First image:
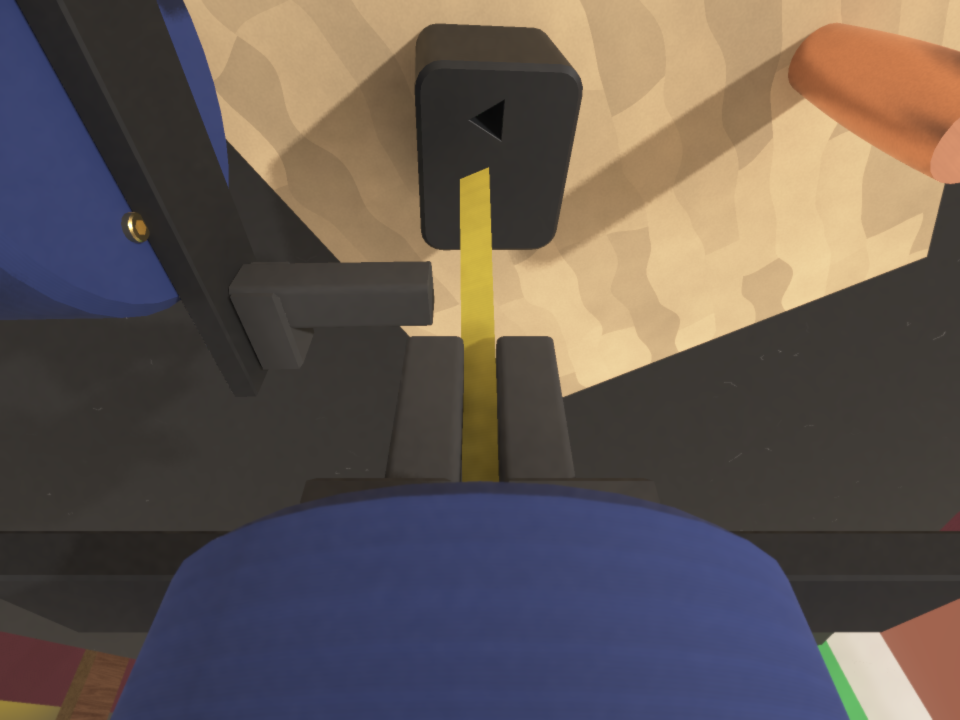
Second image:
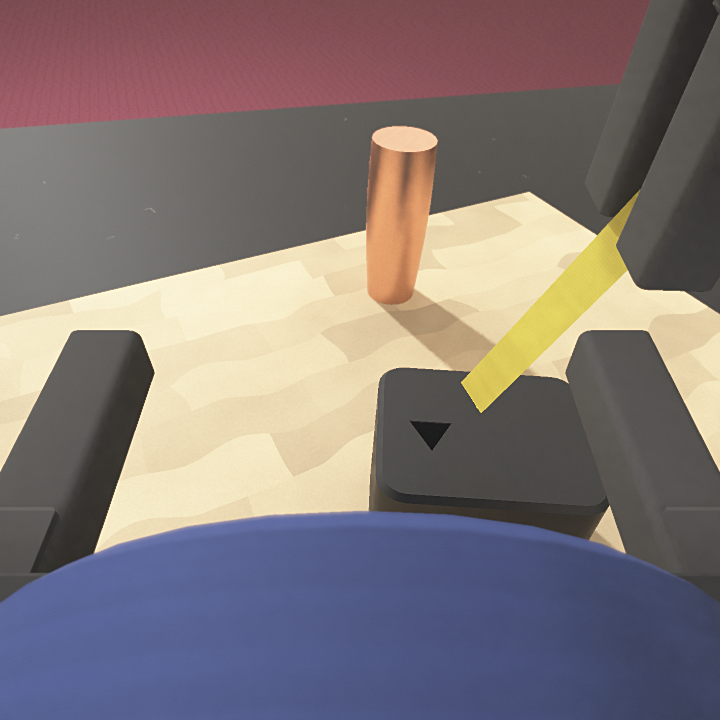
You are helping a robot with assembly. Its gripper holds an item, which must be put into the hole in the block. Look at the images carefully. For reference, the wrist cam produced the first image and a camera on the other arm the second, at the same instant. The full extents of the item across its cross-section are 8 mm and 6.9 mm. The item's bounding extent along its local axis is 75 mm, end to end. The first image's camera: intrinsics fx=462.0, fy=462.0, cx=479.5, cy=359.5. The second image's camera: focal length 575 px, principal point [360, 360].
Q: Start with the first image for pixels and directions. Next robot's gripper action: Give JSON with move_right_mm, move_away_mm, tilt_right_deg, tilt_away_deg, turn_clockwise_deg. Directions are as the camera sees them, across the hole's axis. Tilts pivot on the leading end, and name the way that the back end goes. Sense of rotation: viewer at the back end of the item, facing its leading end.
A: {"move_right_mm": 6.5, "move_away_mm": -5.7, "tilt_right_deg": 9, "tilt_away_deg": -22, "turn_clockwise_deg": 3}
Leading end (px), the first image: [478, 178]
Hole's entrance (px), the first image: [491, 120]
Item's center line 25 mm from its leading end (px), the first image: [481, 266]
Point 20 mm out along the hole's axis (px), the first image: [501, 152]
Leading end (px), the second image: [477, 397]
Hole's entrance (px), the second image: [431, 431]
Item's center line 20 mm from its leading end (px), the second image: [537, 336]
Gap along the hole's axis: 17 mm
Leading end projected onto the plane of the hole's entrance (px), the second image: [463, 448]
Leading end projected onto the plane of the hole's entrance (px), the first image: [473, 149]
